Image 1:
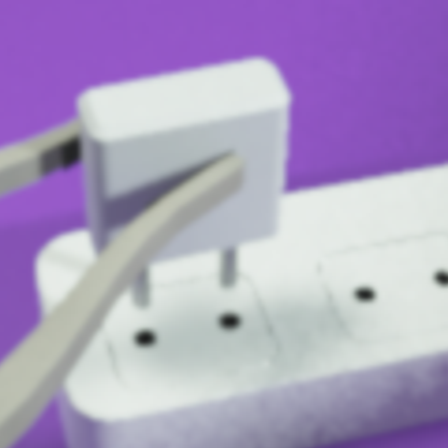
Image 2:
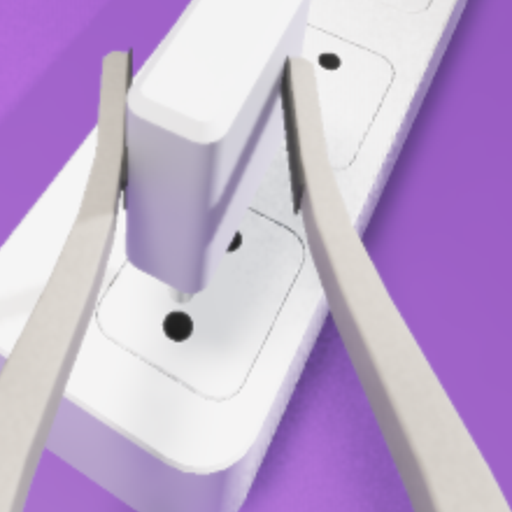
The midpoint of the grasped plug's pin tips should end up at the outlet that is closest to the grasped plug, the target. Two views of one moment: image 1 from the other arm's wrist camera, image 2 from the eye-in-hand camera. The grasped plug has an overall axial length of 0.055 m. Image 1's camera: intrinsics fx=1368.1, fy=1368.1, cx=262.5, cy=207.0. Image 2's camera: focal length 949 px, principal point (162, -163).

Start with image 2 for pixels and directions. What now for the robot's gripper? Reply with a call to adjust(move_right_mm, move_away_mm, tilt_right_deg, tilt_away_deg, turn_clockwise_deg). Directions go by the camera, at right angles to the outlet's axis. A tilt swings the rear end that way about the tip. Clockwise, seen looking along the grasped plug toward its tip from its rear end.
adjust(0.2, 0.5, 0, 0, 2)

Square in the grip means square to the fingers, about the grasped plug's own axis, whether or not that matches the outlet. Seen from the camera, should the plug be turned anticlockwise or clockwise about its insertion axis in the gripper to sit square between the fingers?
Anticlockwise

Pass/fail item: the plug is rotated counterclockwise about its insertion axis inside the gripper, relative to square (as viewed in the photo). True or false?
False
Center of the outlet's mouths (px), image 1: (187, 329)
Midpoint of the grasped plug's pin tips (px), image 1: (185, 293)
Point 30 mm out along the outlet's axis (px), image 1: (187, 233)
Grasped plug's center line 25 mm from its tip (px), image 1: (184, 209)
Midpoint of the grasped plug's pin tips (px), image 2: (206, 245)
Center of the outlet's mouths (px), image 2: (203, 280)
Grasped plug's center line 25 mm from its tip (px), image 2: (215, 155)
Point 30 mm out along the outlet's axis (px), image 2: (214, 180)
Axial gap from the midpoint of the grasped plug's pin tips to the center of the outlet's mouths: 12.0 mm
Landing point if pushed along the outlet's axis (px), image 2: (202, 283)
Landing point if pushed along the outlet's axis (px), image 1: (185, 329)
